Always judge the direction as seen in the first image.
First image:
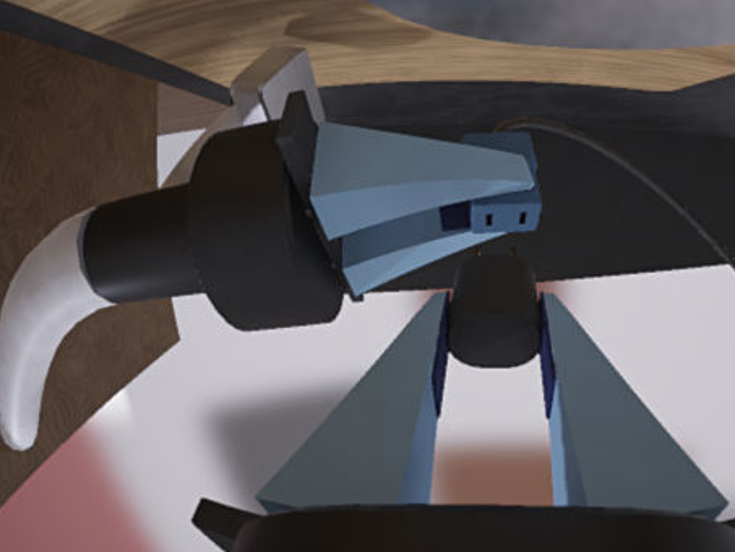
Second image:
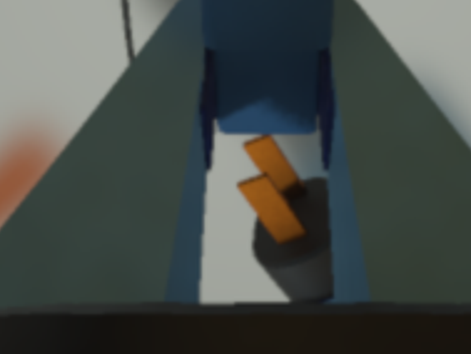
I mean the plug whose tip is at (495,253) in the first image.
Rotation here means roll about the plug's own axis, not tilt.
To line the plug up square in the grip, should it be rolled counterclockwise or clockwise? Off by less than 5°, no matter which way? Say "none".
none
